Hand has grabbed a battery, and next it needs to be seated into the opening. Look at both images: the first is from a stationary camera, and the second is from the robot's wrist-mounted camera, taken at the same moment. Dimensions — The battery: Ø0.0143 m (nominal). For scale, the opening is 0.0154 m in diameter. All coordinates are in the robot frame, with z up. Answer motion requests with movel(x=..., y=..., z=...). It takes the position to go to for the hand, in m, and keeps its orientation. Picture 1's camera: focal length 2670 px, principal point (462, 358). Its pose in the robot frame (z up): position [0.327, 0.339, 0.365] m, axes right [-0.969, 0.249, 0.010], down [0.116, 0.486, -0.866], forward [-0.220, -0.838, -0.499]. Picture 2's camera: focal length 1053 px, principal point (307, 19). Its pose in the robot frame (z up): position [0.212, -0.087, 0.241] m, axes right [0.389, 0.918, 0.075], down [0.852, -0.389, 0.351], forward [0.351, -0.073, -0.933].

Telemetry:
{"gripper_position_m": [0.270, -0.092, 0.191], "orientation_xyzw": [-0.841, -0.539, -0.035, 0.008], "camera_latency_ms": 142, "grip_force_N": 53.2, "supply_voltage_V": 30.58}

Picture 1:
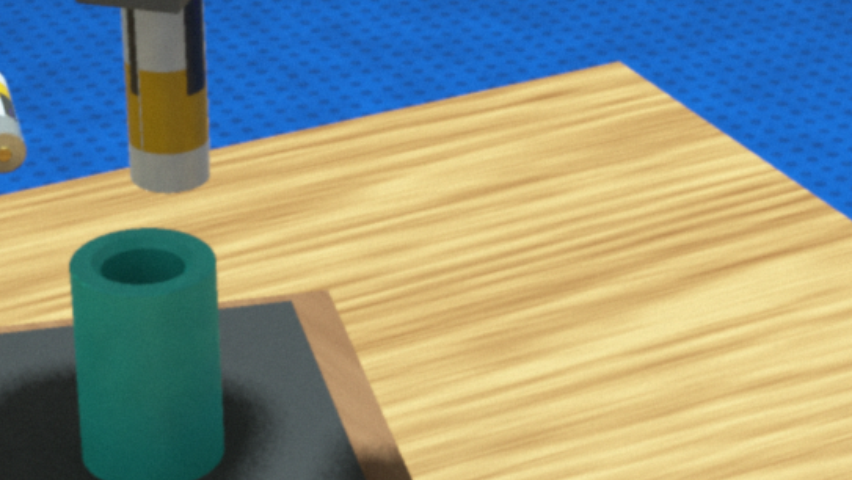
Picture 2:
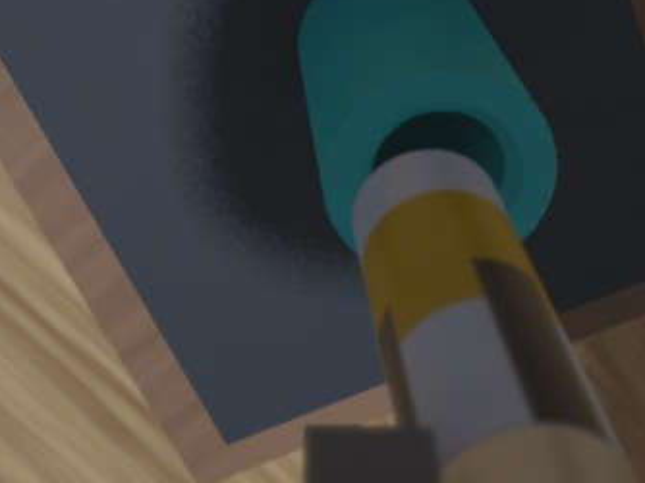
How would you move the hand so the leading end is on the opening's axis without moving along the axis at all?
movel(x=0.276, y=-0.090, z=0.191)
